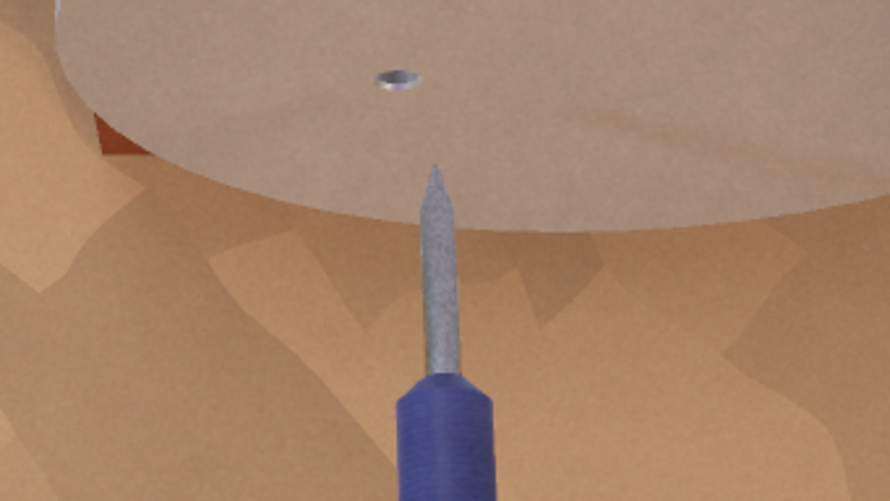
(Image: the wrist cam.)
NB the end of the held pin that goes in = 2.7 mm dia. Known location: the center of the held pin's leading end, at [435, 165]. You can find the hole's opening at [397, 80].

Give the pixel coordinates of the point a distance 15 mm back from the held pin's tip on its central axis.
[442, 346]
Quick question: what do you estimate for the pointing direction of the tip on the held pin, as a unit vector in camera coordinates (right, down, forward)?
[0.00, -0.85, 0.53]
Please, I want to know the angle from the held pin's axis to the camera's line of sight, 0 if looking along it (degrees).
64 degrees
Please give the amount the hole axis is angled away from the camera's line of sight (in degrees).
68 degrees
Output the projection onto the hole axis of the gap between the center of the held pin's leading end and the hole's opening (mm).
7.6 mm
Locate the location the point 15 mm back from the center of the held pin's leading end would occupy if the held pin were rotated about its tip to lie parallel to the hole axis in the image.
[440, 352]
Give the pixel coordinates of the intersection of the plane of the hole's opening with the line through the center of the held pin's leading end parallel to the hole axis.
[432, 74]
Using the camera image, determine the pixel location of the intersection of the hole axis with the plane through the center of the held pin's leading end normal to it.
[399, 170]
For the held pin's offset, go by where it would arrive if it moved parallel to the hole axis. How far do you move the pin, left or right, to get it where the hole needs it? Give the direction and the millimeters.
2.9 mm left
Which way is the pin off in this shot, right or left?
It's off to the right.
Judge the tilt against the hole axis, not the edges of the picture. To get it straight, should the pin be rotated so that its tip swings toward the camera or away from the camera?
Toward the camera
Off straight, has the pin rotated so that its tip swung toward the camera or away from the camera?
Away from the camera
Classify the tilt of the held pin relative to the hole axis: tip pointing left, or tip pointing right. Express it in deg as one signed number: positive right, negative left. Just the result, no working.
0
